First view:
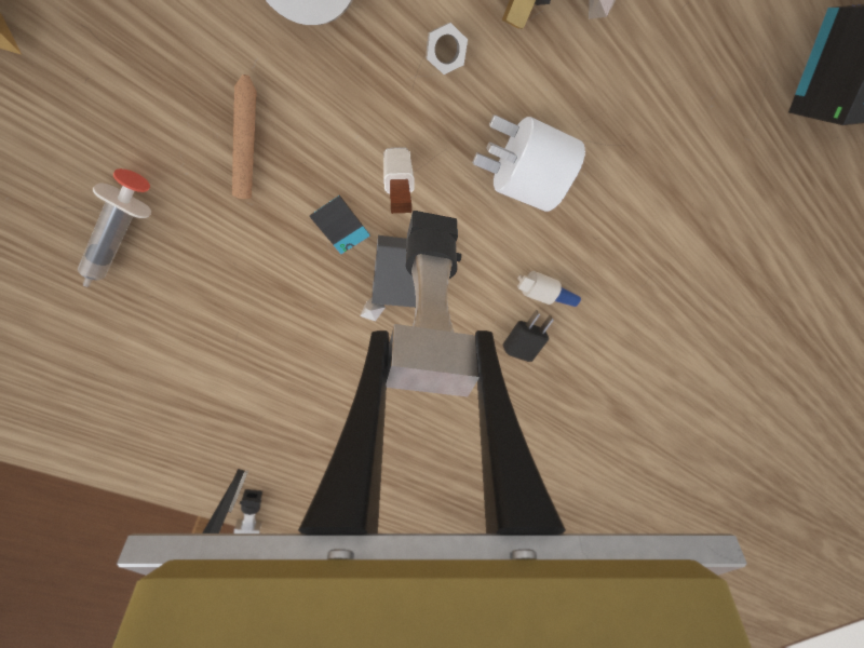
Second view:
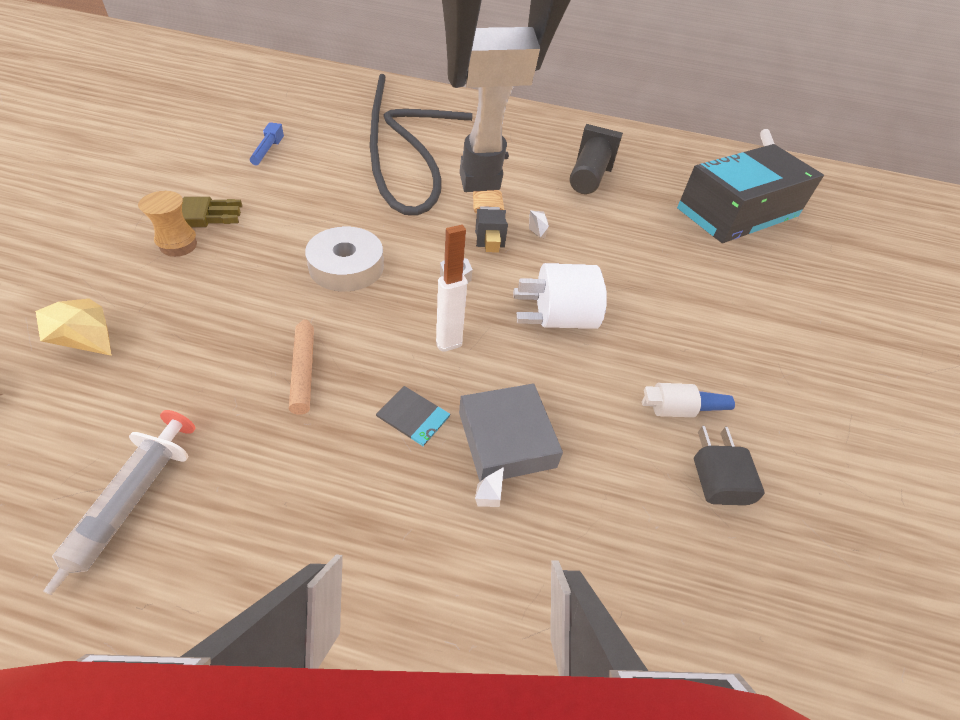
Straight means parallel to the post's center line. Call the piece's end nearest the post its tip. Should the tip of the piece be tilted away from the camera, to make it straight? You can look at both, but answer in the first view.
Yes

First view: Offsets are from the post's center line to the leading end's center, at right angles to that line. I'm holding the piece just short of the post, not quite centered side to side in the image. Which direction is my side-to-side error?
Rightward.

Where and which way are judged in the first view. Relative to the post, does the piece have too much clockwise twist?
Yes.

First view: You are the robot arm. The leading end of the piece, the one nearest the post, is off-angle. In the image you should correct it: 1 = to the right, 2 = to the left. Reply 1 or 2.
2

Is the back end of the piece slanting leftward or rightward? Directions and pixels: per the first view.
It slants leftward.

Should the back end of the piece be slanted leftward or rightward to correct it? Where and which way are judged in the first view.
It should be slanted rightward.

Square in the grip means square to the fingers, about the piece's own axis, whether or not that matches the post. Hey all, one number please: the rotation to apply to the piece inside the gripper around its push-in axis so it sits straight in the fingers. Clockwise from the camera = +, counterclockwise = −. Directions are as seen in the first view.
-13°

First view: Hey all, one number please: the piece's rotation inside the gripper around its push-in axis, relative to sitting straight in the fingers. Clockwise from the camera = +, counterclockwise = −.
13°

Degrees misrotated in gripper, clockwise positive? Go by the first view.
+13°
